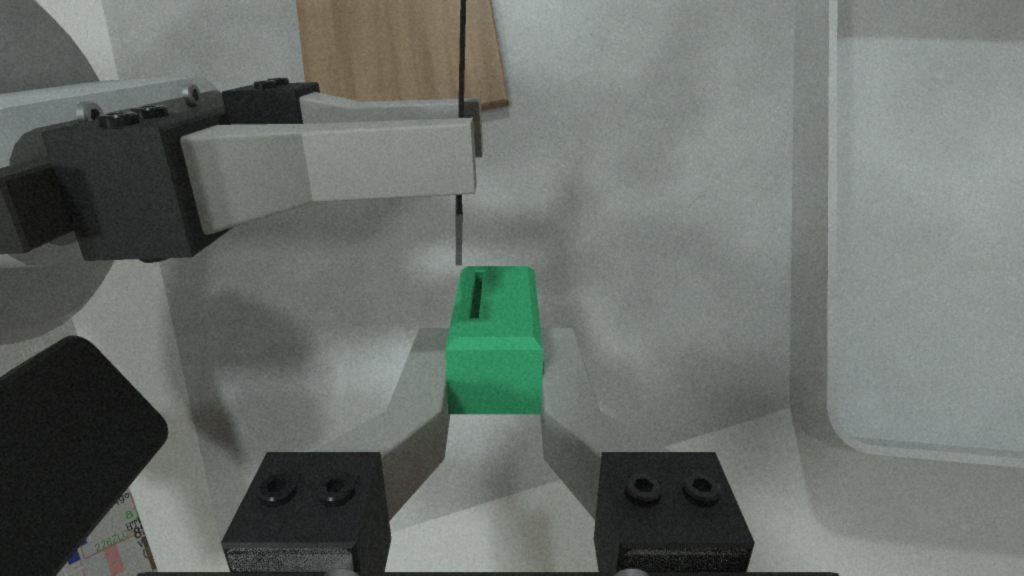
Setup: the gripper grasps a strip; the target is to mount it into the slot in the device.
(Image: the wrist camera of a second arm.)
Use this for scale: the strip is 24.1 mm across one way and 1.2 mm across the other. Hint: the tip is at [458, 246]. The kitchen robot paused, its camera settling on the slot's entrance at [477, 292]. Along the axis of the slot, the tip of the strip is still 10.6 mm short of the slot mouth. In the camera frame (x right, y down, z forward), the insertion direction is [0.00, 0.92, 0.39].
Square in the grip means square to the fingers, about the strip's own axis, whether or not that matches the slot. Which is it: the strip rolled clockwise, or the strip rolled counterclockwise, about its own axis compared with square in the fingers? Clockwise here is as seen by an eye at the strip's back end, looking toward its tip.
Counterclockwise
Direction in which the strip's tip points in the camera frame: [-0.05, 0.94, 0.35]
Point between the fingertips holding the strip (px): [478, 139]
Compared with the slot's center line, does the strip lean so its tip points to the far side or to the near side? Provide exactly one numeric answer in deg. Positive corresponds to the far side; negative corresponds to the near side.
-2.5
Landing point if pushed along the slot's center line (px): [459, 292]
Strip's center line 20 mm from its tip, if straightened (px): [454, 150]
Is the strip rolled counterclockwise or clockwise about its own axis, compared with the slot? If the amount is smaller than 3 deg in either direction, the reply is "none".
Counterclockwise
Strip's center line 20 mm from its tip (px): [460, 149]
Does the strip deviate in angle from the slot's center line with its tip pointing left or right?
Left
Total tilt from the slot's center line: 3.8 deg
